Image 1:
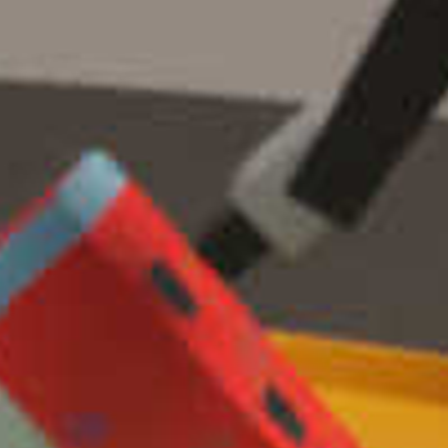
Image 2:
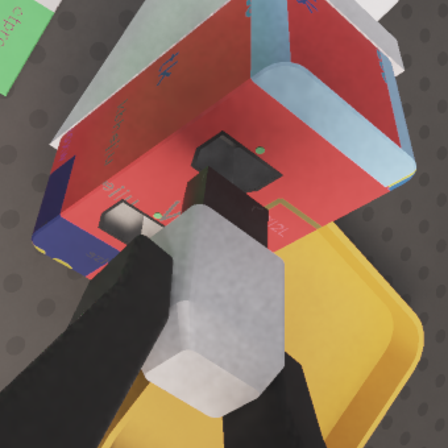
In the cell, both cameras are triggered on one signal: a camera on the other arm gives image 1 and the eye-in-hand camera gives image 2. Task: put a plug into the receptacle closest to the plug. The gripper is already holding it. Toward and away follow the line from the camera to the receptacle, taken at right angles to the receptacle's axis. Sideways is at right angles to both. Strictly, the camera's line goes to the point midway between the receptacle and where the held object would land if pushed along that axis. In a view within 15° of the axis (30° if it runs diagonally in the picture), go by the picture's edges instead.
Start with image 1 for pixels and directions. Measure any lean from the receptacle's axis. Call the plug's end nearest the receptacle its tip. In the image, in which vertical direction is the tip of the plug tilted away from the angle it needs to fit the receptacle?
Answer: Down

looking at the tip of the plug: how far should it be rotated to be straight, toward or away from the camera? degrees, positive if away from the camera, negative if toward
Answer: -6°

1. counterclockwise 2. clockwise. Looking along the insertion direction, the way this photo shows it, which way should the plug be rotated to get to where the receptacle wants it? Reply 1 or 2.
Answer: 2

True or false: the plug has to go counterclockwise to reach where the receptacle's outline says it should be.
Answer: False.

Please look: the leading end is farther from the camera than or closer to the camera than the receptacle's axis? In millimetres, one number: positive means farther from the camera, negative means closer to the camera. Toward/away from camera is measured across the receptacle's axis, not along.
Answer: -3.5

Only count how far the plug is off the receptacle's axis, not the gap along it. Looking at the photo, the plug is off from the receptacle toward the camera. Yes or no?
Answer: Yes

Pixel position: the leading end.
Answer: (215,255)

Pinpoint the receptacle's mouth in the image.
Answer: (174,290)

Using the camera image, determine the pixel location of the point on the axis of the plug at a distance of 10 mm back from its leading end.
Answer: (251,223)

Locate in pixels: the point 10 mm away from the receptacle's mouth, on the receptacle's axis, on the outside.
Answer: (212,259)

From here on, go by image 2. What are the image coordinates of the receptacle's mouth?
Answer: (232,167)

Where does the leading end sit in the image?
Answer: (221,200)

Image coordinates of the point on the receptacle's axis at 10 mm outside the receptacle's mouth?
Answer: (231,202)

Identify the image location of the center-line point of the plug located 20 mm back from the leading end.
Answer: (213,276)

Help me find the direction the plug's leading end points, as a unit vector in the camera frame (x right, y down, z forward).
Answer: [0.10, -0.55, 0.83]

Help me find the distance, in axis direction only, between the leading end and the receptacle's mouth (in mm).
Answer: 12.0

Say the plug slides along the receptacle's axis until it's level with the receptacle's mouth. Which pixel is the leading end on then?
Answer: (223,158)

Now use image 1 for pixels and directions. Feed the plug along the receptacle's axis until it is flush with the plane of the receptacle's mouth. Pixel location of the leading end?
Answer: (170,292)

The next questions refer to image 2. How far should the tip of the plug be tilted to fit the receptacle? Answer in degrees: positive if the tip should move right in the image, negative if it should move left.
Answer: -2°
